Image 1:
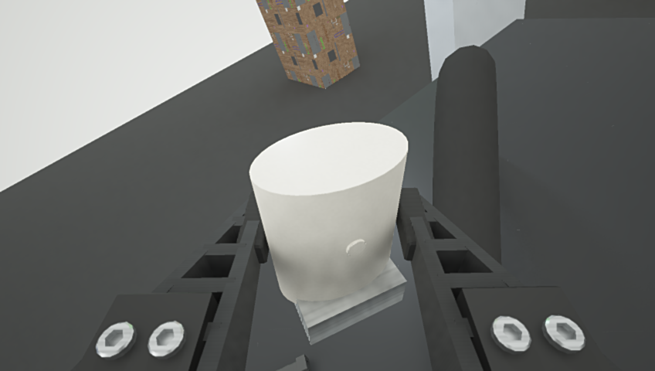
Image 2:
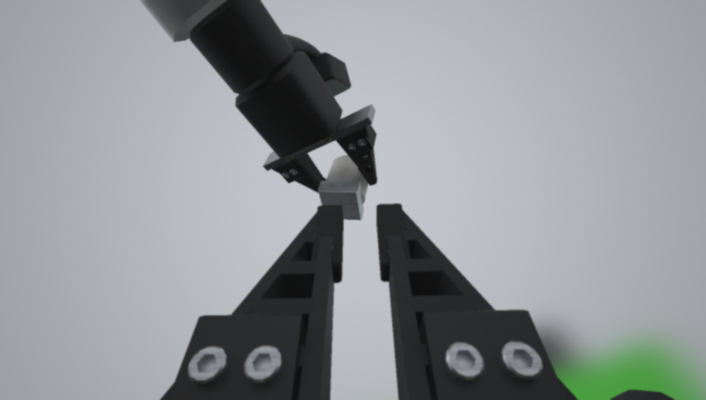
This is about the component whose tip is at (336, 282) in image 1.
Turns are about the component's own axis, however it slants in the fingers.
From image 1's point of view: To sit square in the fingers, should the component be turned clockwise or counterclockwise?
Clockwise

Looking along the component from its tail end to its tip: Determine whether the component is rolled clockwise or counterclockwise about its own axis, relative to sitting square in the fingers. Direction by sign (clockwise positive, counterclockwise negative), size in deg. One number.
-25

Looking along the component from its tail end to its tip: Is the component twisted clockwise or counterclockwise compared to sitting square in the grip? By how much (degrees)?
25° counterclockwise

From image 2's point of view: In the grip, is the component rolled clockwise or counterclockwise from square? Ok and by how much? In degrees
25° clockwise

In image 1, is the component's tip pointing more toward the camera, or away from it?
Away
